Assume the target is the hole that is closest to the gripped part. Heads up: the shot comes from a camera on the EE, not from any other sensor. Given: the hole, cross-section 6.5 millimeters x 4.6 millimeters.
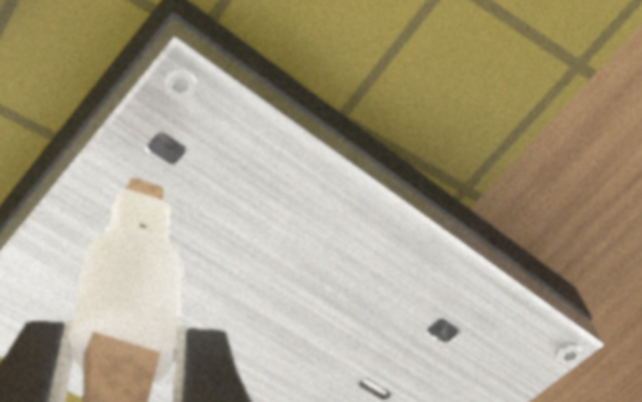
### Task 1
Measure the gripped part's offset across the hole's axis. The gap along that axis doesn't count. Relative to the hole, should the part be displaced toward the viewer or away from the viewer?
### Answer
Toward the viewer

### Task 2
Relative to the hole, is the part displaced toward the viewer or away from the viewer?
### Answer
Away from the viewer

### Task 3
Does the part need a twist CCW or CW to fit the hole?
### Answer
It needs an 18° twist CW.

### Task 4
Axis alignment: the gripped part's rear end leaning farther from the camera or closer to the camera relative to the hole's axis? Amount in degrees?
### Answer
Closer, 3°

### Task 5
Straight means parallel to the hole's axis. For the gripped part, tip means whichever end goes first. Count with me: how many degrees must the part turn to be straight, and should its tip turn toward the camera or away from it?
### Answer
3 degrees, toward the camera.

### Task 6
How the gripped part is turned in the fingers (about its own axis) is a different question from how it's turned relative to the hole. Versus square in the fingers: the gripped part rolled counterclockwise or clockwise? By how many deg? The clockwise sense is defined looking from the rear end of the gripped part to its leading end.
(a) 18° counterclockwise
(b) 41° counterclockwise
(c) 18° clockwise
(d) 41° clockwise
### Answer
c

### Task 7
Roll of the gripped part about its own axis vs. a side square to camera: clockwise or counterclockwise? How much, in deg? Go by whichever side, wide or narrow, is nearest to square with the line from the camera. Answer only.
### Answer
Clockwise, 12°

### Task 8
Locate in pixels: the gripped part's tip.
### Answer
[144, 191]

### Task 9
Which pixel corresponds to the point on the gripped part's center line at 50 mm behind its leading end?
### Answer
[118, 378]

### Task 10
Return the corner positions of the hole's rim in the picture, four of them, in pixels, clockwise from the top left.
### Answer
[160, 130], [189, 150], [173, 167], [144, 148]

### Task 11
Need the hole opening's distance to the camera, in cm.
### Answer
18.8 cm

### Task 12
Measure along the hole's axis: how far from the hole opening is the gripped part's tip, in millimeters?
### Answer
11.4 mm

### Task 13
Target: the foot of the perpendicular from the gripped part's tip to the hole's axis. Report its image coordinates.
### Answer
[168, 183]

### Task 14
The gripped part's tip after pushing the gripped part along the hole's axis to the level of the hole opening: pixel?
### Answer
[143, 157]

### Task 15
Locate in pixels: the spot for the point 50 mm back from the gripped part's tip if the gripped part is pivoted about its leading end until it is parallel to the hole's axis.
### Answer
[145, 394]
